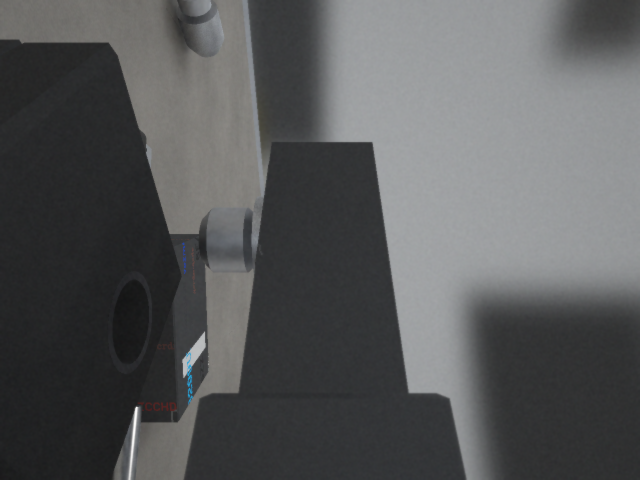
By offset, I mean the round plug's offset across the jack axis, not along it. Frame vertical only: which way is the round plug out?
Toward the top
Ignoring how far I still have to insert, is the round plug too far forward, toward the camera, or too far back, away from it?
It's too far back.
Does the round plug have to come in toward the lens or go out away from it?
in
